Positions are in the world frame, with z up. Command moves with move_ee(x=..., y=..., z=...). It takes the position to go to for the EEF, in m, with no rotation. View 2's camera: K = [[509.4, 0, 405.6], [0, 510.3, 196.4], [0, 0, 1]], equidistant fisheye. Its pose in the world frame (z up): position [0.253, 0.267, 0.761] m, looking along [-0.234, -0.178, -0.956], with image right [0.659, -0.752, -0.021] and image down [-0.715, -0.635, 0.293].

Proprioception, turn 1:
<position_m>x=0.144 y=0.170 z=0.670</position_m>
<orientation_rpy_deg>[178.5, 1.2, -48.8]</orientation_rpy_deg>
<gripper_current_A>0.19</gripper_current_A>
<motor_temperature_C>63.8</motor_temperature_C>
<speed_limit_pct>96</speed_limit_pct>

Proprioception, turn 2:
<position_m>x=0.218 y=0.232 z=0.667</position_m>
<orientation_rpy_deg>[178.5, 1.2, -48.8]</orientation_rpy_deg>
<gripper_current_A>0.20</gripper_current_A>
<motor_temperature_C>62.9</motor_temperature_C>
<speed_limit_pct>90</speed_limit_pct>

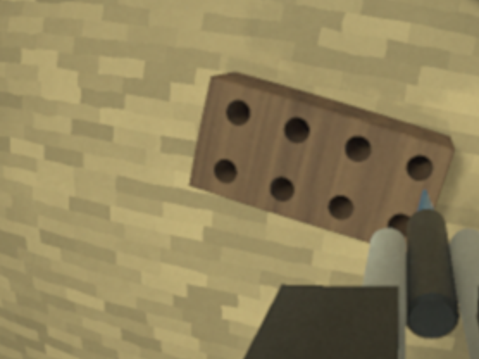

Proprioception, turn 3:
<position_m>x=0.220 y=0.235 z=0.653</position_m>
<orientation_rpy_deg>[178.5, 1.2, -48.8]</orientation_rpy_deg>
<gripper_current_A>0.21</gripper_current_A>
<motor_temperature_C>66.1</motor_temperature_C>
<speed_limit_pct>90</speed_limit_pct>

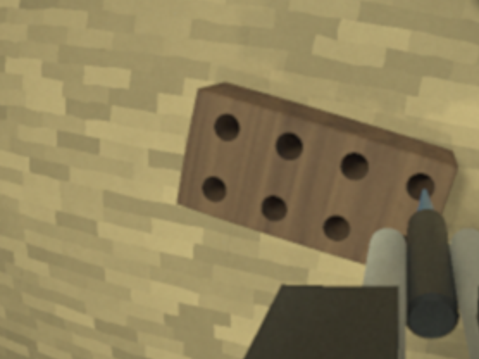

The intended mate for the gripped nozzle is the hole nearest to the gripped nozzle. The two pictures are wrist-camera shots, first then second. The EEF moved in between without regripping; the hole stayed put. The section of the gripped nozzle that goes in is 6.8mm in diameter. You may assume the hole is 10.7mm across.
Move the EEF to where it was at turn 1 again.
move_ee(x=0.144, y=0.170, z=0.670)
